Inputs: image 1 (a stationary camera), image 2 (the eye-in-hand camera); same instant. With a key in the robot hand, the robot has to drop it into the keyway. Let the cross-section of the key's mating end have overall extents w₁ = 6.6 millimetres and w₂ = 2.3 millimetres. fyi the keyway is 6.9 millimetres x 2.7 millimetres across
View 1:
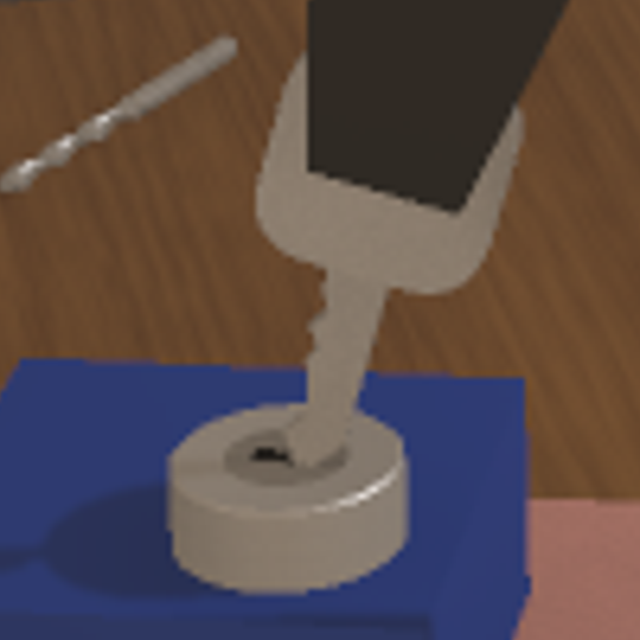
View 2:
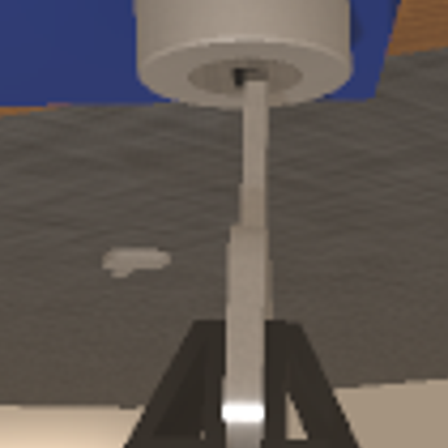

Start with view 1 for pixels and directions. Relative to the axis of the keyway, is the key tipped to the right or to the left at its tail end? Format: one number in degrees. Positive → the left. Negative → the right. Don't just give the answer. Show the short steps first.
Tip at x=304, y=459
20 mm back along its center line: x=355, y=283
If it were straight, that would be at x=298, y=278
The difference has a component of 56.8 px to the right
At about 10.25 px/mm, that's 56.8 / 10.25 = 5.5 mm
Its tail end leans asin(5.5 / 20) = 16° that way, so its tip points to the left
Answer: -16
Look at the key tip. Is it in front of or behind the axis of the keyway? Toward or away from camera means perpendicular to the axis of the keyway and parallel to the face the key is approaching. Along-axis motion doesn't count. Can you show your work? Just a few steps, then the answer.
View 1: tip at x=304, y=459, keyway at x=286, y=456
View 2: tip at x=257, y=75, keyway at x=245, y=77
Let g be the gap along the axis, d the offset away from view 1's camera, and s the offset to the right in view 1
s ≈ 1.8 mm
In view 1 it looks -0.4 mm out along the axis: 0.89 g + 0.46 d = -0.4
In view 2 it looks 1.3 mm across the axis (right is positive): -0.97 d - 0.24 s = 1.3
Solving: g = 0.5 mm, d = -1.8 mm
Answer: In front
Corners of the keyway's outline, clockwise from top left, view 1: x=255, y=448, x=323, y=451, x=318, y=464, x=249, y=461
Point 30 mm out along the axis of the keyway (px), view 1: x=276, y=184
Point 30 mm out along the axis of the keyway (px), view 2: x=256, y=349
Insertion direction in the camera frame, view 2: [-0.04, -1.00, 0.01]
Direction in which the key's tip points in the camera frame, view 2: [0.00, -0.96, 0.29]
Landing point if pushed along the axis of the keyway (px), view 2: x=257, y=70
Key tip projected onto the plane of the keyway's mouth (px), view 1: x=305, y=463
